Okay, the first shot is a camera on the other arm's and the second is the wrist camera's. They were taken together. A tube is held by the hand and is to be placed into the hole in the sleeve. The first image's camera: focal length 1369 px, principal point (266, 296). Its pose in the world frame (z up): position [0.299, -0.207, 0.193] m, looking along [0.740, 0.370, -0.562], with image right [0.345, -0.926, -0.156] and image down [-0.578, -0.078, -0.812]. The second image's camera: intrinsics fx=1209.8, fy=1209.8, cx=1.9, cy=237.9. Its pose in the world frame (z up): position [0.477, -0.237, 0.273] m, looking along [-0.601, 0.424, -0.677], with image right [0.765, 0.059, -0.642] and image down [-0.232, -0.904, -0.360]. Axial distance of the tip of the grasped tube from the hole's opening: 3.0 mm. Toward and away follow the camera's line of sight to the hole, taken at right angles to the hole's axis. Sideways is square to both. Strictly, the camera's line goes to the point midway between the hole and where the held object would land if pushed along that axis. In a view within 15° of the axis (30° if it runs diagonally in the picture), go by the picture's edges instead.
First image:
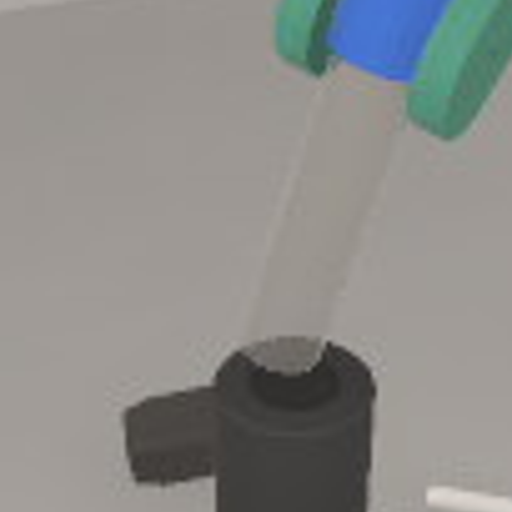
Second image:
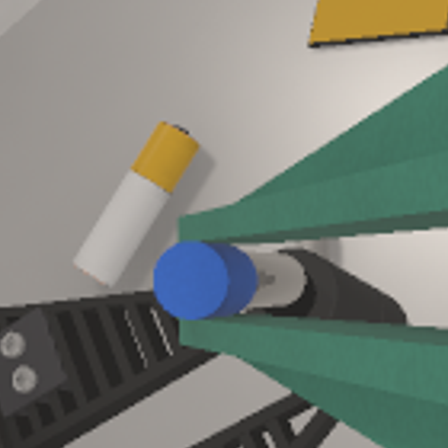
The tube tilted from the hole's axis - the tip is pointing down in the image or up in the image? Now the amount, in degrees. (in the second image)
7° up
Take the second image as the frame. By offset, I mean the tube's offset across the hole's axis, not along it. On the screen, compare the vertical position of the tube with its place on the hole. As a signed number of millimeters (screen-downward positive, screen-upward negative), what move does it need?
+2 mm
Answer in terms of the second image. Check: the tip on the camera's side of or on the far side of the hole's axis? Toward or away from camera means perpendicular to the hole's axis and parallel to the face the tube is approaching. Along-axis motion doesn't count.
Far side
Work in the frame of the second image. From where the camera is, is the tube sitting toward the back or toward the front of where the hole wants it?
back
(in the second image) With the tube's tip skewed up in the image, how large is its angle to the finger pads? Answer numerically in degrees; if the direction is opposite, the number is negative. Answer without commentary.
0
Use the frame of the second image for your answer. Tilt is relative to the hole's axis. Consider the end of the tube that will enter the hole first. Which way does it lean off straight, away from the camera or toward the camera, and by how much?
Away from the camera, 14°
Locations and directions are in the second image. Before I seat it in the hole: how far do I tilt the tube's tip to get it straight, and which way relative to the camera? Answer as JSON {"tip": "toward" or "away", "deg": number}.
{"tip": "toward", "deg": 14}
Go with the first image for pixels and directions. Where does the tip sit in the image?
(277, 350)
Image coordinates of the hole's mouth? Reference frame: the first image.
(294, 381)
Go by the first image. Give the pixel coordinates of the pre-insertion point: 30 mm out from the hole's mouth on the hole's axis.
(301, 102)
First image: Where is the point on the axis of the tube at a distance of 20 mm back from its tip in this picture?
(339, 173)
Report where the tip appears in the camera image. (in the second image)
(280, 279)
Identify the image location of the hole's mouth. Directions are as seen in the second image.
(288, 295)
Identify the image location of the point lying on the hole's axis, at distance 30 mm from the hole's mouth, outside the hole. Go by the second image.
(200, 253)
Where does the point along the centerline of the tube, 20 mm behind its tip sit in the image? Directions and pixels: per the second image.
(245, 279)
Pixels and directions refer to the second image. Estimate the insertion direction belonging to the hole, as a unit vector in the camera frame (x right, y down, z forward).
[0.59, 0.23, 0.77]
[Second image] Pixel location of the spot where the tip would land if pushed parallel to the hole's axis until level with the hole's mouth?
(288, 283)
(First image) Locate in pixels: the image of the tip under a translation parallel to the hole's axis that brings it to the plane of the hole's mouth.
(276, 375)
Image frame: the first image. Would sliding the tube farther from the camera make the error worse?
Yes
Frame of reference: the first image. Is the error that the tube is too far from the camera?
Yes
